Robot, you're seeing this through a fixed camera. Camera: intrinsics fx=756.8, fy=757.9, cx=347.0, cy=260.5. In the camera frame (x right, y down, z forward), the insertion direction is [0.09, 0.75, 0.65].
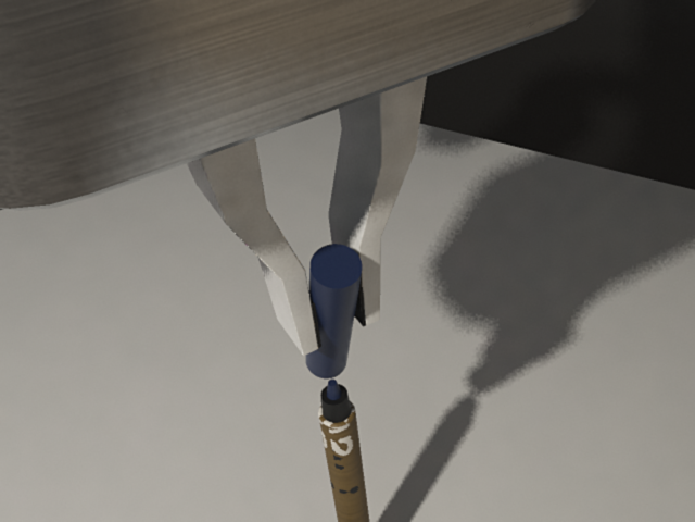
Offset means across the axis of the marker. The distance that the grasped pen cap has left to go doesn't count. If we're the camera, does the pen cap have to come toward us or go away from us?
toward us
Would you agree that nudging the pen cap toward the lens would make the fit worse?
No
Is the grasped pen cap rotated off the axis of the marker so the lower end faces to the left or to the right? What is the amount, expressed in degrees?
left, 6°
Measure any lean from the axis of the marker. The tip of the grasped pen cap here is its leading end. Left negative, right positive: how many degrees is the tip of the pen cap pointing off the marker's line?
-6°
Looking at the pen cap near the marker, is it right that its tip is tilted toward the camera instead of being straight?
No
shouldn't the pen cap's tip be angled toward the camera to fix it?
yes
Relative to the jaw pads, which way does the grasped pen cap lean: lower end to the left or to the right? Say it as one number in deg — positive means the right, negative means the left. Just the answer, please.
+1
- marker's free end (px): (332, 382)
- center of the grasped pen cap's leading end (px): (326, 359)
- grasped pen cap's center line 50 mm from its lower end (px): (335, 275)
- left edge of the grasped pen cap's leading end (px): (305, 362)
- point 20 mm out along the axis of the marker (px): (325, 337)
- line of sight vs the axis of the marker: 40°
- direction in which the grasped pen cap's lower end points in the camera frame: [-0.07, 0.52, 0.85]
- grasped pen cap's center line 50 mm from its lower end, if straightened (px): (305, 229)
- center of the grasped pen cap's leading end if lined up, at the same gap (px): (329, 361)
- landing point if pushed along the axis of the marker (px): (329, 381)
